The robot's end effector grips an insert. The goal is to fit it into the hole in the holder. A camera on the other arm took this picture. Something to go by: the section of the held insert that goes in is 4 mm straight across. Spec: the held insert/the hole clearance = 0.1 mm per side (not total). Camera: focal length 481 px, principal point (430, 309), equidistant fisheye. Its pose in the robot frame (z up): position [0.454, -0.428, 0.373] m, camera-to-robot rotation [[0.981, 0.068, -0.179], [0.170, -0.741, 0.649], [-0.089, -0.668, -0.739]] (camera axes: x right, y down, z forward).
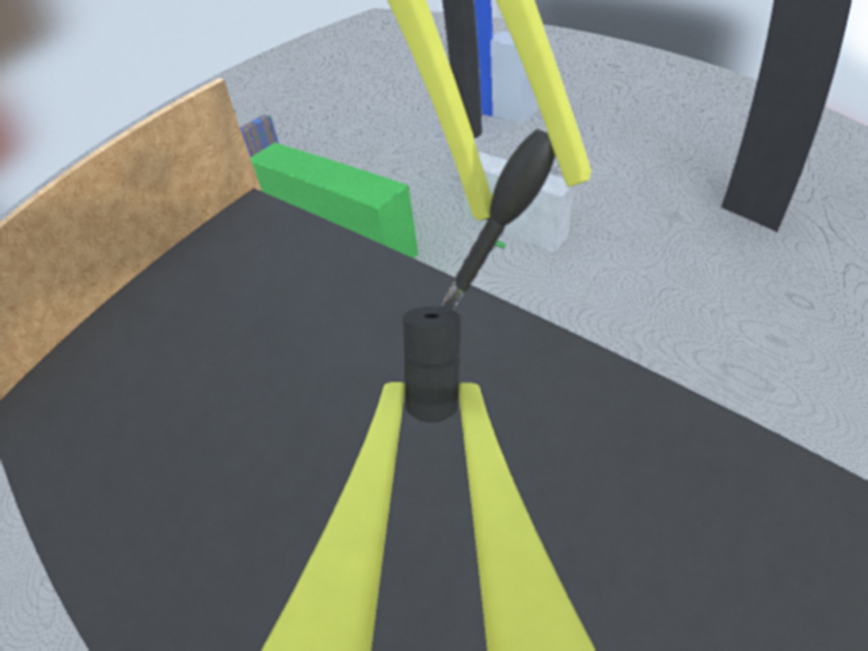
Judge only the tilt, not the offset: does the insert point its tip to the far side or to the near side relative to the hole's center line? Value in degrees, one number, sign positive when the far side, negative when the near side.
23.2

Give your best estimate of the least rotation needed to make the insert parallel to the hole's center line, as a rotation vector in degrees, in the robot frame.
[-18, -23, 12]

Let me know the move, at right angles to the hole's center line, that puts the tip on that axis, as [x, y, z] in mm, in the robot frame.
[-3.7, -4.6, 2.4]

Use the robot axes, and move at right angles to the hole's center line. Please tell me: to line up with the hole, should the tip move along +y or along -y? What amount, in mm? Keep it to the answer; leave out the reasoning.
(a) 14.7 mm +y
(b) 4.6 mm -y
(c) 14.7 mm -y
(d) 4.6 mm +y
b

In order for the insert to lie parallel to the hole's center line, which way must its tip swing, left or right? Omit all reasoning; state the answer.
Right

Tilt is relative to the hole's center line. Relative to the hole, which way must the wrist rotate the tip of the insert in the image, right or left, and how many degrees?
Right, 22.1 degrees

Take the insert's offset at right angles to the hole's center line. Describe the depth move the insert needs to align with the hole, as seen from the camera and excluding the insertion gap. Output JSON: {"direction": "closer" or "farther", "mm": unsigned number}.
{"direction": "closer", "mm": 4.5}

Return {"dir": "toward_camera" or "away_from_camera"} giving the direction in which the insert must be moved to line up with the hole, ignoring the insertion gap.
{"dir": "toward_camera"}

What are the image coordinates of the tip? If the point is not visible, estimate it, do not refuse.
(448, 306)

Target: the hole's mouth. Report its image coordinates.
(431, 315)

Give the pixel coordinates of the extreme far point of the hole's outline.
(431, 312)

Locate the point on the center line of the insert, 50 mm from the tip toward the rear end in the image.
(532, 160)

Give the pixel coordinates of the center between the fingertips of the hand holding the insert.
(529, 201)

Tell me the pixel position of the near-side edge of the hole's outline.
(431, 318)

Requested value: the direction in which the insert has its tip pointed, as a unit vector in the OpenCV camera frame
[-0.37, 0.67, 0.65]

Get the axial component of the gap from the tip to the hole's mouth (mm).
1.1 mm

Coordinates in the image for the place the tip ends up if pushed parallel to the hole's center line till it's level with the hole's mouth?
(447, 310)

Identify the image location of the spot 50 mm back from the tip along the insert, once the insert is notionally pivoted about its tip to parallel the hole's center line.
(449, 127)

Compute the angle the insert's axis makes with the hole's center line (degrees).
31.6°
